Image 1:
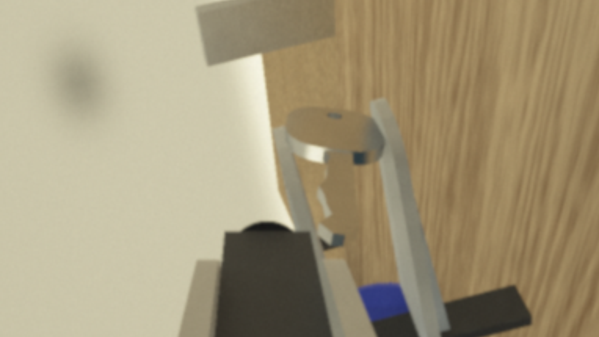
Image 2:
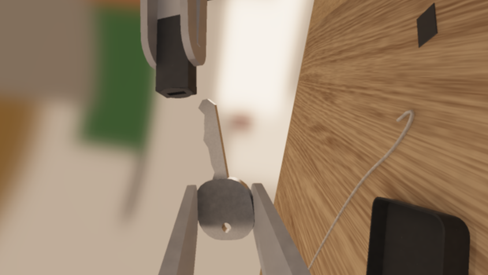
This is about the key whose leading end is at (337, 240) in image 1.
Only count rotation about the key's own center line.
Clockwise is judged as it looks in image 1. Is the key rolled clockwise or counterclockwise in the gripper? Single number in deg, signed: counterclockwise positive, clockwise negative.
-21.1

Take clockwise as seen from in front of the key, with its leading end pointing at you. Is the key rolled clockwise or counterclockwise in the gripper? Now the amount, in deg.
clockwise, 21.1°

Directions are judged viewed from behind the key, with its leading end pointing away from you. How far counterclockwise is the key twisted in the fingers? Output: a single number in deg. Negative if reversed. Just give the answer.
21.1
